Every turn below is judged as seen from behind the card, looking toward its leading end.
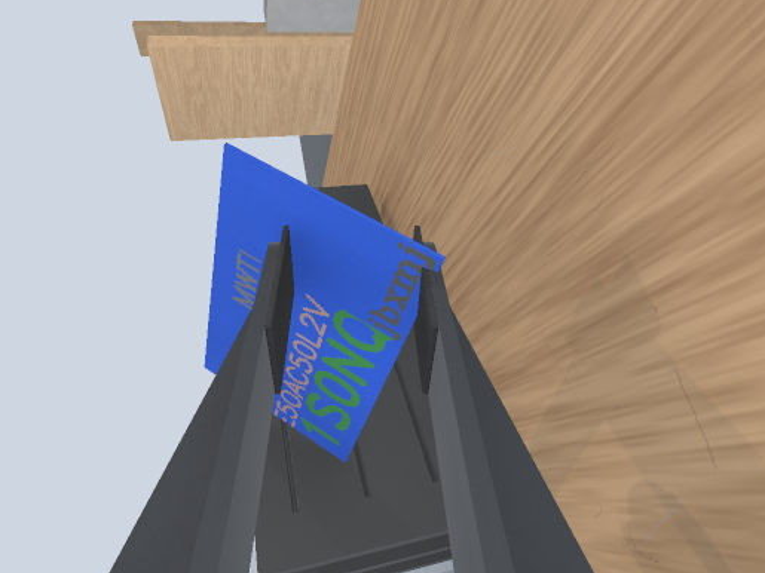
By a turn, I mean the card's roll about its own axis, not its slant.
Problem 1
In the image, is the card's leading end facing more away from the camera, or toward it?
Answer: Away
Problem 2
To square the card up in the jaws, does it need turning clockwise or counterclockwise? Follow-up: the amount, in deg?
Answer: Counterclockwise, 28°
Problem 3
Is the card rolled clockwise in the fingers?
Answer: Yes
